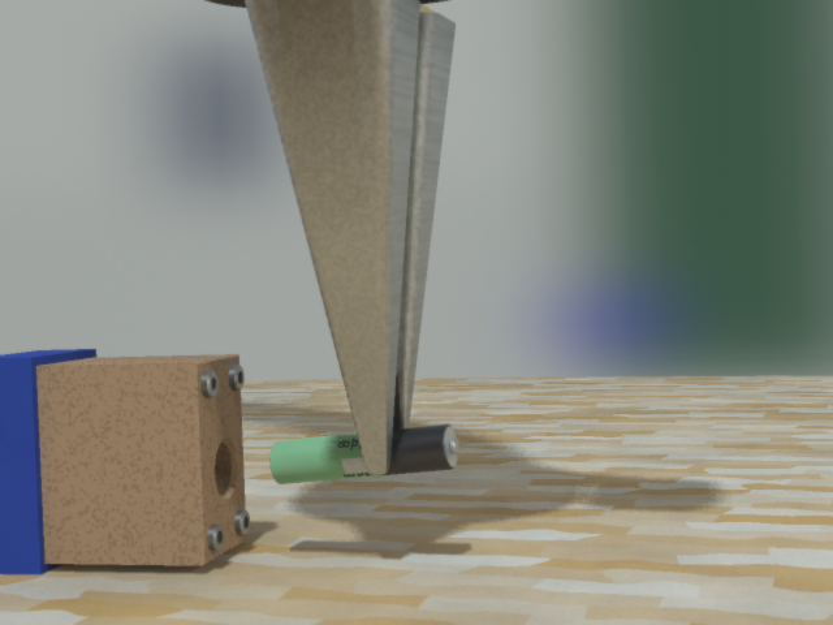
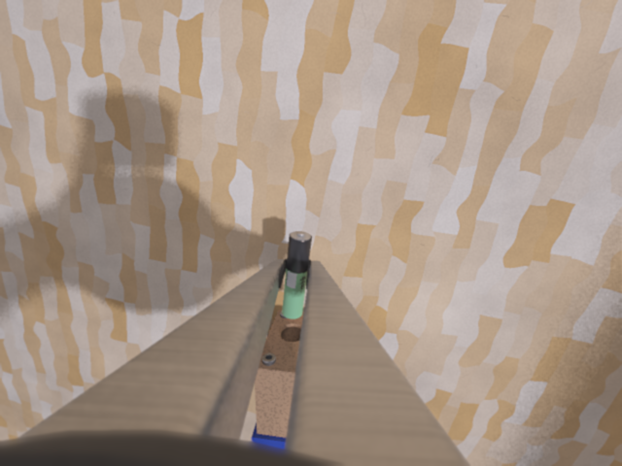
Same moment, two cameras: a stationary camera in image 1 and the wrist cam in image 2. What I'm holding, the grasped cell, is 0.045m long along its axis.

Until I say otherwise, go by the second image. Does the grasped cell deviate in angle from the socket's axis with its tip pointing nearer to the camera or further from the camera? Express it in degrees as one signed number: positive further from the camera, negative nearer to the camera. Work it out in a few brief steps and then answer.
If it were straight, the grasped cell would be seen about 56° from end-on
It's seen about 50° from end-on
Its back end leans 56 - 50 = 6° nearer to the camera, so its tip points further from the camera
=> 6
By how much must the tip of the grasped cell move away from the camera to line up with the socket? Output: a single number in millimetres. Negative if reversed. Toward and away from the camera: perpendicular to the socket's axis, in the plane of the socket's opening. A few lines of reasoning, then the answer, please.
The second image: tip at (292, 312), socket at (292, 332)
The first image: tip at (278, 462), socket at (226, 468)
Let g be the gap along the axis, d the offset away from the second image's camera, and s the offset to the right in the second image
s ≈ -0.3 mm
In the second image it looks 9.7 mm out along the axis: 0.79 g + 0.61 d = 9.7
In the first image it looks -1.4 mm across the axis (down is positive): 0.94 d + 0.33 s = -1.4
Solving: g = 13.3 mm, d = -1.4 mm
=> 1.4
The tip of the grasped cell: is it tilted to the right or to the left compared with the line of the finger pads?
left
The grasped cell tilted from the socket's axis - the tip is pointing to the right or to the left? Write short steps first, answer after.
Tip at (292, 312)
30 mm back along its center line: (297, 262)
If it were straight, that would be at (292, 258)
The difference has a component of 5.3 px to the right
At about 2.11 px/mm, that's 5.3 / 2.11 = 2.5 mm
Its back end leans asin(2.5 / 30) = 5° that way, so its tip points to the left
=> left
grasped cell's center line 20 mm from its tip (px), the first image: (355, 455)
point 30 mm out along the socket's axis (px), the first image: (345, 468)
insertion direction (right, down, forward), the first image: [-0.98, 0.03, 0.22]
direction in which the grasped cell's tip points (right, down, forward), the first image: [-0.94, 0.12, 0.32]
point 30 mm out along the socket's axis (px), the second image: (292, 282)
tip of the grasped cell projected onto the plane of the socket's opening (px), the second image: (292, 334)
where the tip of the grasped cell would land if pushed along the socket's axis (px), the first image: (226, 462)
